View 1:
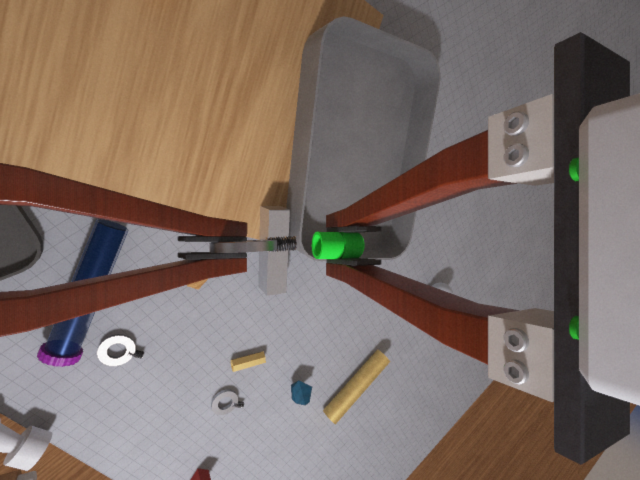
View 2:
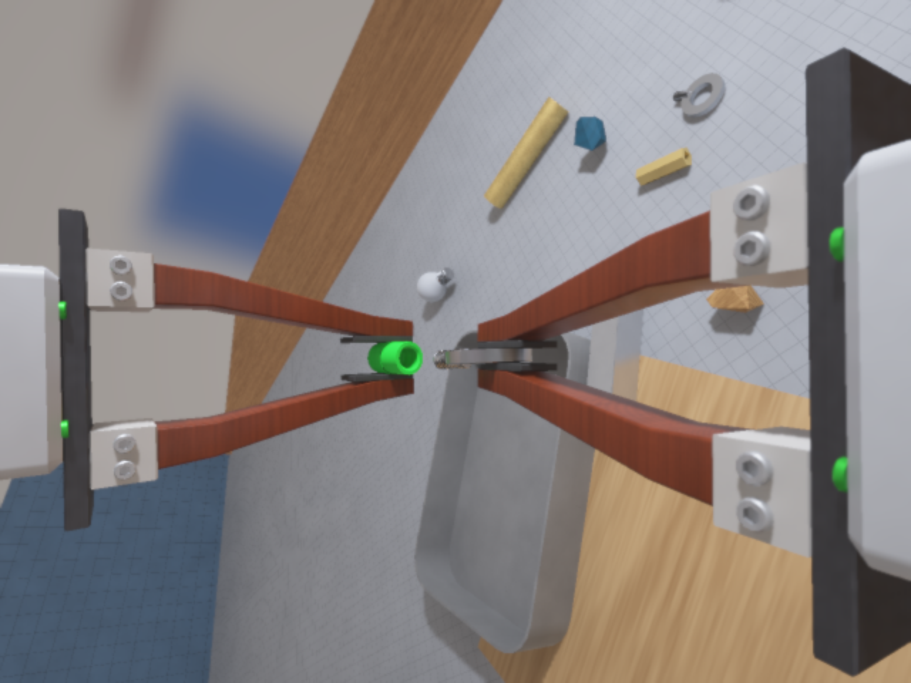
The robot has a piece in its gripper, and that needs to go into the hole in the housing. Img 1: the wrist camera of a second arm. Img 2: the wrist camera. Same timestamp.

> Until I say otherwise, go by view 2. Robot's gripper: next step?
Swing the piece's tail end 3.1 deg toward the bottom of the picture and 7.6 deg nearer to the camera, pivoting on its tip. Move the piece 1 mm toward the top of the picture and 10 mm nearer to the camera. Then slide it straight in.
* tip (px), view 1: (295, 243)
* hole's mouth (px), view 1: (316, 245)
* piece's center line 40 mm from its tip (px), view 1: (213, 247)
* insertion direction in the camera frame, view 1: [0.91, 0.00, 0.41]
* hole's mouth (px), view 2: (409, 358)
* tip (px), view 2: (439, 359)
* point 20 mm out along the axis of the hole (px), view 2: (439, 358)
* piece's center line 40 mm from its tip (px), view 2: (519, 355)
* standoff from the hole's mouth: 8 mm
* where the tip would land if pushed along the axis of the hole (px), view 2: (428, 359)
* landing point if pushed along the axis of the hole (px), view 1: (309, 243)
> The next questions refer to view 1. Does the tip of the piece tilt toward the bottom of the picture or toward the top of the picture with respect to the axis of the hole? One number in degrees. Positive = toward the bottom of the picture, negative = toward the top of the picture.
-2.7
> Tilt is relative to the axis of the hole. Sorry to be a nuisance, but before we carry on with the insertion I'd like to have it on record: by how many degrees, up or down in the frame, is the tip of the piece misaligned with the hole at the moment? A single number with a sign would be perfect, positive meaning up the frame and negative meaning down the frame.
+2.7°
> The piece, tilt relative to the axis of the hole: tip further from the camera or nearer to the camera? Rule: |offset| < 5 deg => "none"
nearer
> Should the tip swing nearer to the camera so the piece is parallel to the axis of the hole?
no
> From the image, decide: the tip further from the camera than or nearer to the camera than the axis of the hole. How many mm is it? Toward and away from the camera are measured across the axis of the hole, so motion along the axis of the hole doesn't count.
further, 10 mm
